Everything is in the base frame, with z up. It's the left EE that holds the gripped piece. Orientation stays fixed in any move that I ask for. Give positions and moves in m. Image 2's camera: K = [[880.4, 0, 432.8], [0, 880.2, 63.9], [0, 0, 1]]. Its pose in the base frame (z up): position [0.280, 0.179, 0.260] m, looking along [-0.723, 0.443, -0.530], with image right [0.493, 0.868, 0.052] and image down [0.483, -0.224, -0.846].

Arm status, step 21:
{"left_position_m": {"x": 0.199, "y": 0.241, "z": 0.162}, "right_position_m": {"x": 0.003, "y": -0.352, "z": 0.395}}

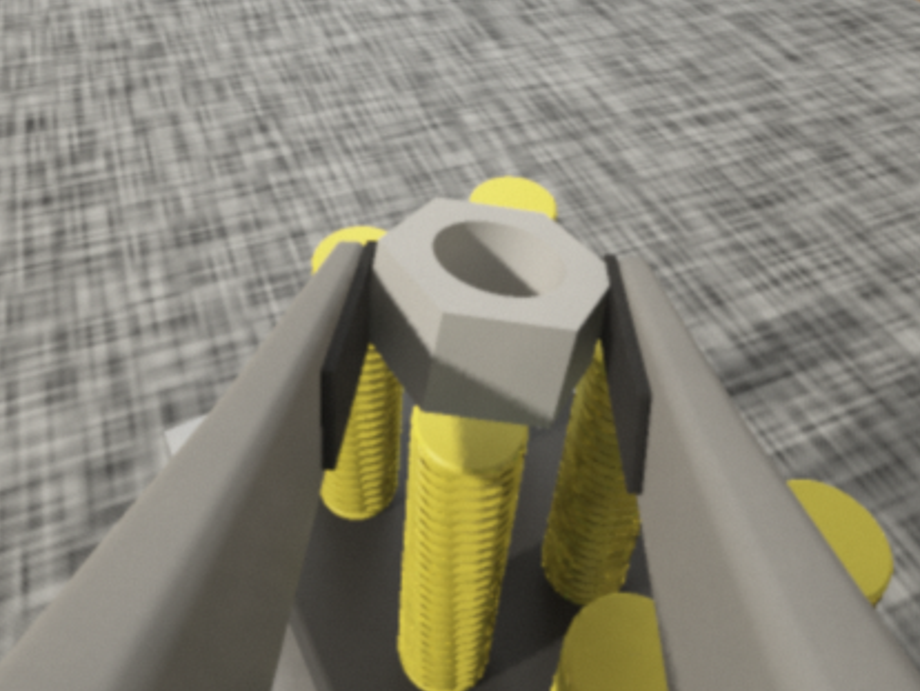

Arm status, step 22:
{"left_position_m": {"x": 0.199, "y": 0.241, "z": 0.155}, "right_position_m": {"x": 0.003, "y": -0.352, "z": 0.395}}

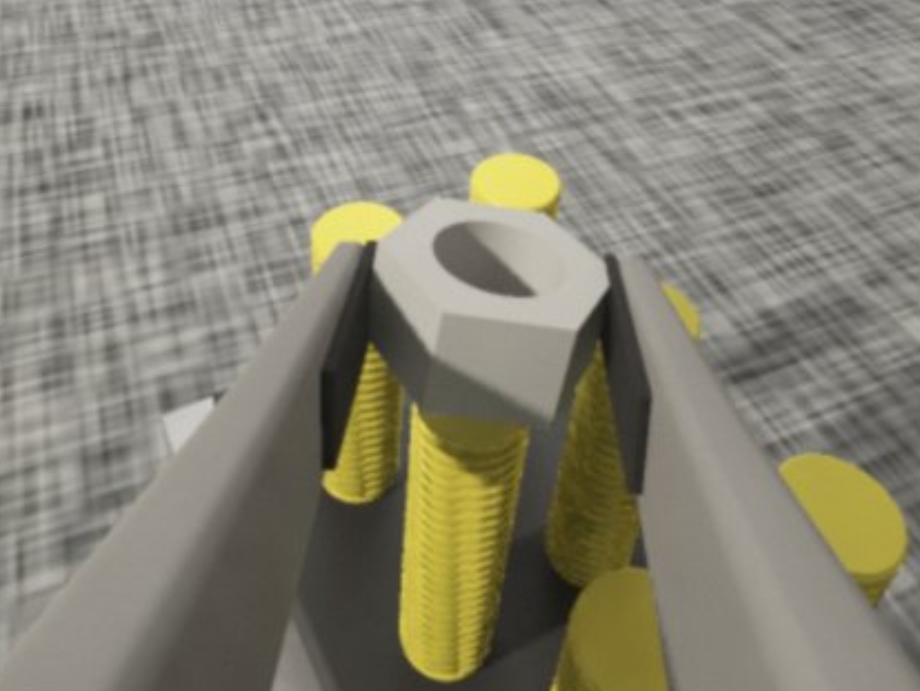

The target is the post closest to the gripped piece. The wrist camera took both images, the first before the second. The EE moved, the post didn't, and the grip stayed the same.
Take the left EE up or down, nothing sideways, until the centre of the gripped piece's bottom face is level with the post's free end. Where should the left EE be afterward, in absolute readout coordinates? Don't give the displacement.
{"x": 0.199, "y": 0.241, "z": 0.144}
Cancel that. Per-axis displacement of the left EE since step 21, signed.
{"x": 0.000, "y": 0.000, "z": -0.007}
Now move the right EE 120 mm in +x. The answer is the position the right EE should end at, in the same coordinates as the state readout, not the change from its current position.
{"x": 0.123, "y": -0.352, "z": 0.395}
